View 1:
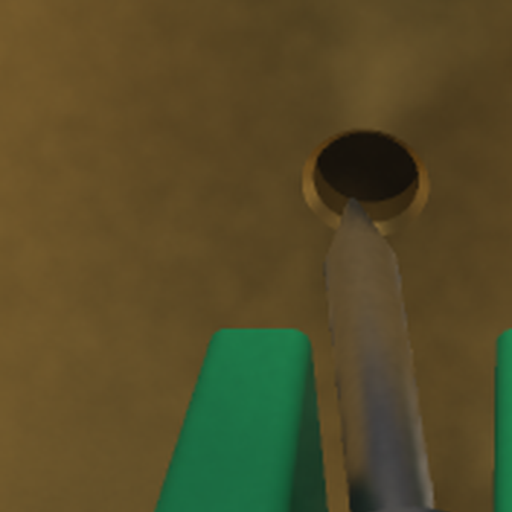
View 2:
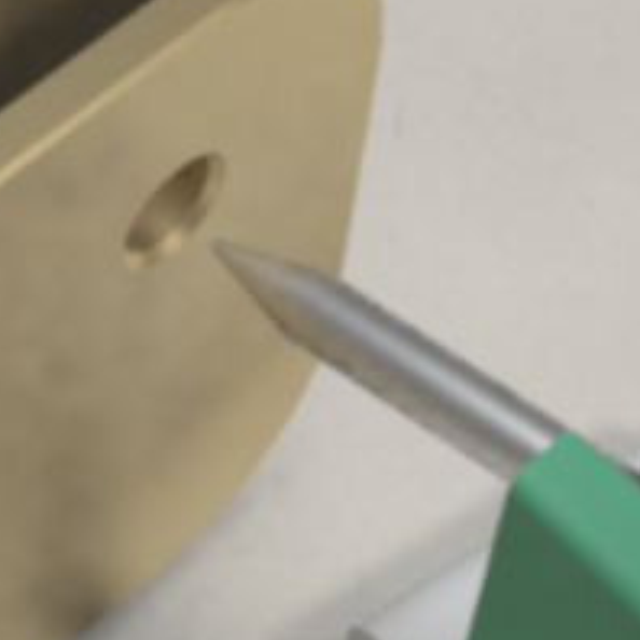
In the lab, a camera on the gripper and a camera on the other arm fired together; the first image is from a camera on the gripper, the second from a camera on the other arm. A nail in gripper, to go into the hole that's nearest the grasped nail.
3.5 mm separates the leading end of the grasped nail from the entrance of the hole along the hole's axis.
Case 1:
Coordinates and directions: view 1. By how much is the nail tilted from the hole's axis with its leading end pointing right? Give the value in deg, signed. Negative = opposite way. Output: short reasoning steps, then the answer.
Leading end at (352, 202)
20 mm back along its center line: (379, 406)
If it were straight, that would be at (329, 406)
The difference has a component of 49.6 px right
At about 17.68 px/mm, that's 49.6 / 17.68 = 2.8 mm
Its back end leans asin(2.8 / 20) = 8° that way, so its leading end points left
So: -8
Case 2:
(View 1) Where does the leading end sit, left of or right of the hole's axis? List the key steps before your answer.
Leading end at (352, 202), hole at (365, 184)
Gap along the axis ≈ 3.5 mm
Pushed straight in, it lands at (356, 171)
Its miss has a component of 10.7 px left
Scale that way ≈ 15.13 px/mm
Offset = 10.7 / 15.13 = 0.7 mm
So: Left
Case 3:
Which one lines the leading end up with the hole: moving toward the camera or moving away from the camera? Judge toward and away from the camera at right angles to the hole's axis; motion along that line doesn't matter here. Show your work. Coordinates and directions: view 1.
View 1: leading end at (352, 202), hole at (365, 184)
View 2: leading end at (212, 242), hole at (175, 211)
Let g be the gap along the axis, d the offset away from view 1's camera, and s the offset to the right in view 1
s ≈ -0.7 mm
In view 1 it looks 1.2 mm out along the axis: 0.56 g + 0.83 d = 1.2
In view 2 it looks 2.8 mm out along the axis: 0.93 g + 0.29 d + 0.24 s = 2.8
Solving: g = 3.5 mm, d = -0.9 mm
So: Away
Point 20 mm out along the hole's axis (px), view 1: (344, 380)
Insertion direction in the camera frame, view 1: [0.04, -0.72, 0.69]
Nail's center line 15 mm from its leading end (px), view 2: (429, 384)
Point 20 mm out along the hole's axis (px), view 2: (430, 427)
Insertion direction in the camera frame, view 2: [-0.70, -0.60, 0.40]
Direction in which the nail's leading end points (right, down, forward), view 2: [-0.79, -0.52, 0.33]
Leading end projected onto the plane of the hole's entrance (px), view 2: (169, 206)
